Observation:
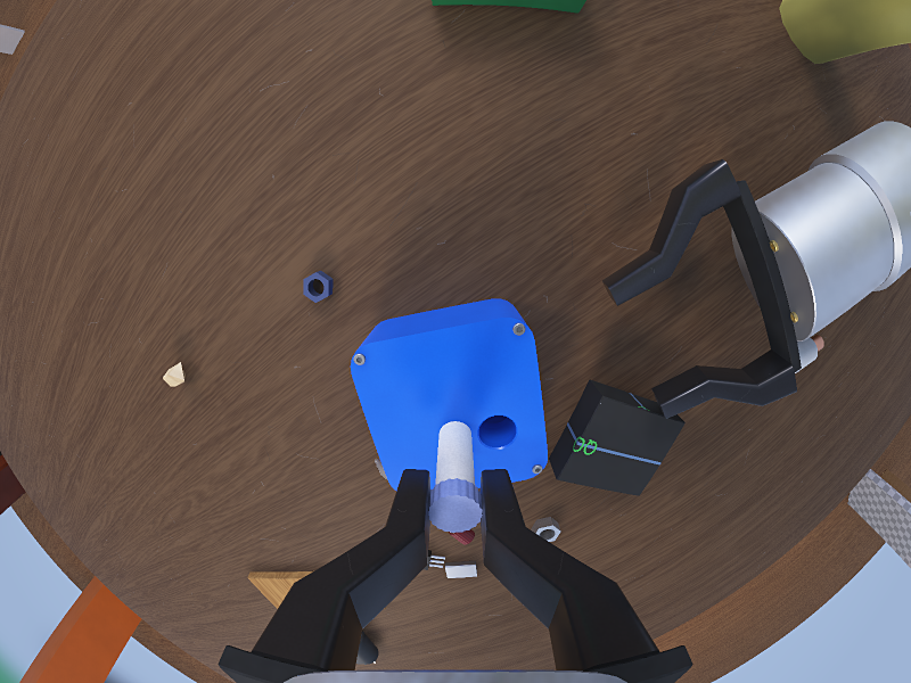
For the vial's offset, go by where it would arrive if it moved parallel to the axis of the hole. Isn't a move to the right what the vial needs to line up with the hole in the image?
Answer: Yes
